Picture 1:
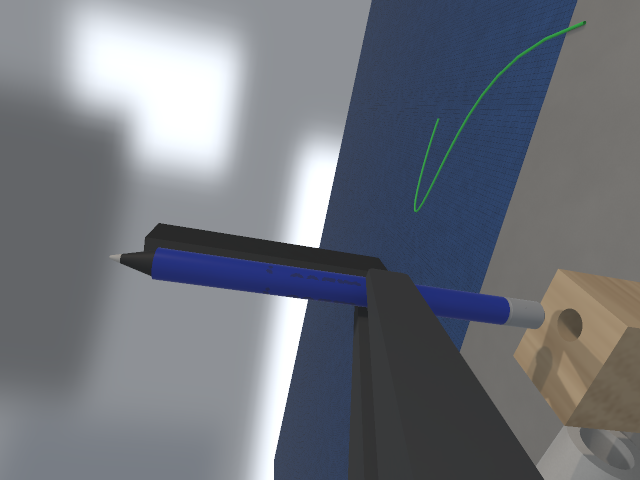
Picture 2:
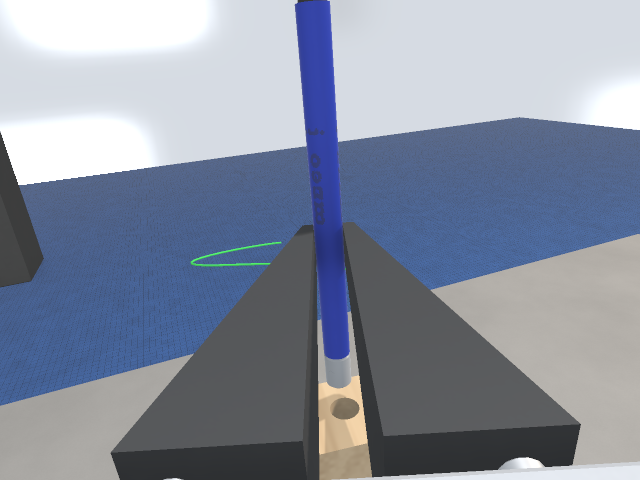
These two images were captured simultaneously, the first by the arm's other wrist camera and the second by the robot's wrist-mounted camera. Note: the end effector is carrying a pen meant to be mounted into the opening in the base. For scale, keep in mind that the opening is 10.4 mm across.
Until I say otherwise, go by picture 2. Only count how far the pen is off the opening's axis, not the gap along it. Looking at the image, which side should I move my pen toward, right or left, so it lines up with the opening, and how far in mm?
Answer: Right, 1 mm
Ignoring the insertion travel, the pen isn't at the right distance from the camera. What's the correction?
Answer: Bring it closer to the camera.
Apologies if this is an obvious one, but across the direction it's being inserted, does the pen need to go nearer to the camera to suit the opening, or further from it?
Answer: nearer
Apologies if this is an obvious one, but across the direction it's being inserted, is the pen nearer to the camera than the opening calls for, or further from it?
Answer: further
